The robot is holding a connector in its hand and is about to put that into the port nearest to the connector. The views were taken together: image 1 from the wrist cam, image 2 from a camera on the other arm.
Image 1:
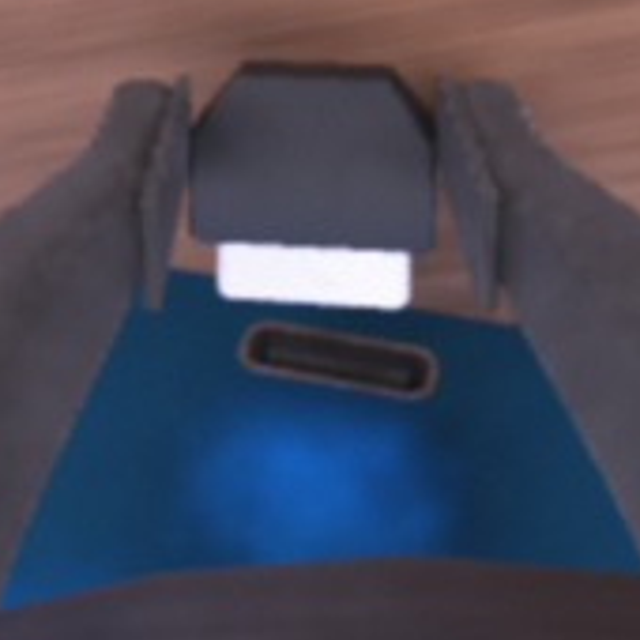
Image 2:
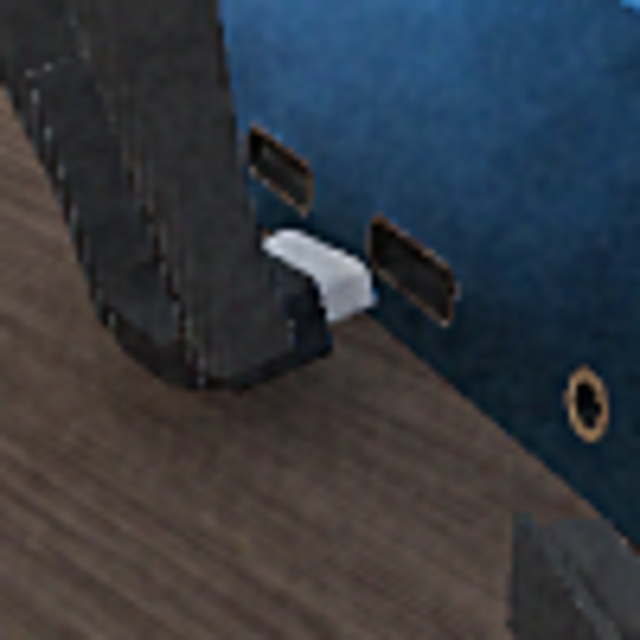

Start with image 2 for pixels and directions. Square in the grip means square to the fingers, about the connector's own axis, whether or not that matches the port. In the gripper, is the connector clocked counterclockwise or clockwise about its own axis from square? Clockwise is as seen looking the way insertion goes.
Clockwise

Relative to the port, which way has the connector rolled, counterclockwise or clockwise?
Counterclockwise

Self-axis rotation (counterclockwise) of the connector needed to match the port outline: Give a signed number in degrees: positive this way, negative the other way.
-7

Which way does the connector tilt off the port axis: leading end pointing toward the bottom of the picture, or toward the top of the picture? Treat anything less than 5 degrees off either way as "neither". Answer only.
Up

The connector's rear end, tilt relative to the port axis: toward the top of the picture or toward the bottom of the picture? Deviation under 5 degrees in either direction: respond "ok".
Down

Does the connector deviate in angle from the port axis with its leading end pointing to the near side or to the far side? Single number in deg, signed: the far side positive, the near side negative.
-3

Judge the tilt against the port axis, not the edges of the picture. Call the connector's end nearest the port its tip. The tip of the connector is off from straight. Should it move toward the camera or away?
away

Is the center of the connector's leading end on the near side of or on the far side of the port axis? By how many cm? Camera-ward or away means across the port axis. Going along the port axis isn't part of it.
Near side, 0.3 cm

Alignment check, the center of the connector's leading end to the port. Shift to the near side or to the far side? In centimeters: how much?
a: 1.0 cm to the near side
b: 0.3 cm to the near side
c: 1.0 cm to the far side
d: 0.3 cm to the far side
d

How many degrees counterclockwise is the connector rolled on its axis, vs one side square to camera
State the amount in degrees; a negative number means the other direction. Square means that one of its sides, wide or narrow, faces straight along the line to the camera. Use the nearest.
-22

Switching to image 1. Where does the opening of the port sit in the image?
(337, 359)

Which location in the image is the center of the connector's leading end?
(313, 290)

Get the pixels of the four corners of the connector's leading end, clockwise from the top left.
(225, 273), (408, 284), (407, 308), (216, 297)

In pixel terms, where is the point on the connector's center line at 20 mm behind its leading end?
(315, 107)

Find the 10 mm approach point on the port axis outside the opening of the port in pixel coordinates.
(338, 288)

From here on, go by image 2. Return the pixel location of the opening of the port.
(410, 267)

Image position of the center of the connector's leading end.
(331, 265)

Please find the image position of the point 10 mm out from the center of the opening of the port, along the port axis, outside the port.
(332, 277)

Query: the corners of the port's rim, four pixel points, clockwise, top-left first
(373, 214), (454, 274), (450, 324), (370, 261)

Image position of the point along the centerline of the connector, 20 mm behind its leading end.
(170, 332)

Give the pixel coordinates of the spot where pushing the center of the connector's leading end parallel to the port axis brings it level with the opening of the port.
(420, 255)

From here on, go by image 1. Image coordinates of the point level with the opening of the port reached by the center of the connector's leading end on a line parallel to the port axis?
(313, 371)
